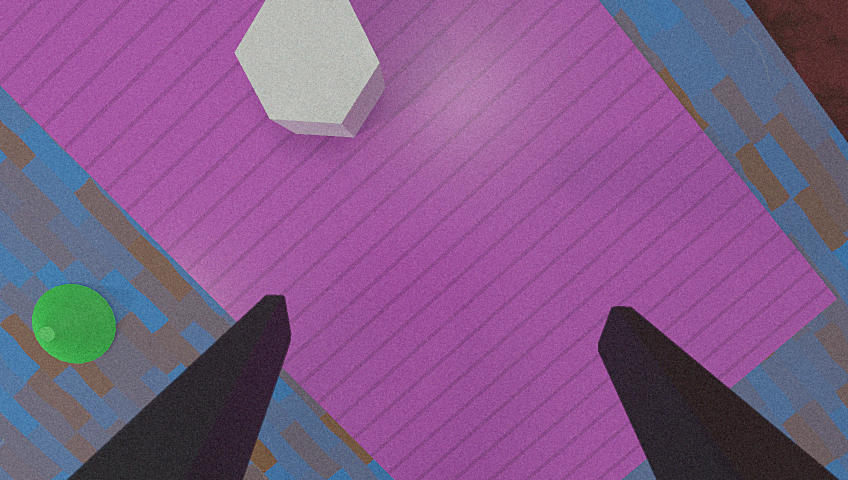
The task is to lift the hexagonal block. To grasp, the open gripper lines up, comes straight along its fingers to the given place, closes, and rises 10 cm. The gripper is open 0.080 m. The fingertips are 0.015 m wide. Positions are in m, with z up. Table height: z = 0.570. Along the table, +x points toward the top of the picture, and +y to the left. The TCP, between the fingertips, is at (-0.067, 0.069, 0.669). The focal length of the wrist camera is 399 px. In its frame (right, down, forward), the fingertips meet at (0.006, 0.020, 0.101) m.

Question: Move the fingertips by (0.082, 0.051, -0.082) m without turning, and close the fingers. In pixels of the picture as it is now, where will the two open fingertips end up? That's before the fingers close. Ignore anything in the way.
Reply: (221, 74) and (407, 84)

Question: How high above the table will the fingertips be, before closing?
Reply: 0.017 m

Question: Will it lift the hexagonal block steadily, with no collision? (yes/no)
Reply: yes

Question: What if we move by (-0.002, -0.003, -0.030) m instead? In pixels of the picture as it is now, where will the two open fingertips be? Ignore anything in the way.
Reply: (328, 295) and (570, 303)

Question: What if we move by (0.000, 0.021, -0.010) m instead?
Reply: (221, 306) and (513, 315)

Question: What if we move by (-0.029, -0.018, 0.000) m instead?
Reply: (362, 423) and (666, 431)

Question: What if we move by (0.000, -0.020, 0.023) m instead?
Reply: (357, 348) and (758, 360)

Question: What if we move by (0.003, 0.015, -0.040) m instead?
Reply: (281, 272) and (509, 280)

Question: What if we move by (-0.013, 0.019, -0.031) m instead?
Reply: (260, 327) and (501, 334)

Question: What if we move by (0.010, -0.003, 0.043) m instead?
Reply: (210, 333) and (771, 350)
